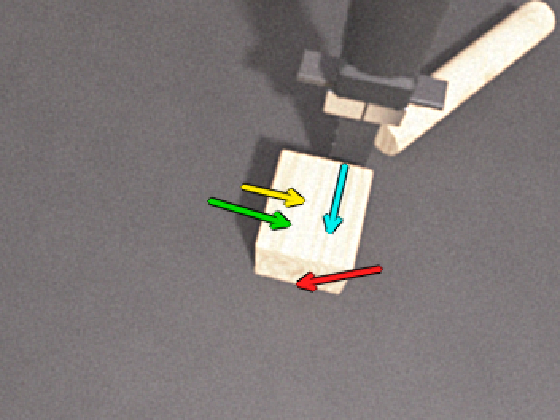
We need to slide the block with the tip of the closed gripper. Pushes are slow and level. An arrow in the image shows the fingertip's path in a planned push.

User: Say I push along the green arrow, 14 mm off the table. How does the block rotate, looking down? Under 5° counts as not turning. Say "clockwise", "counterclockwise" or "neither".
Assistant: neither
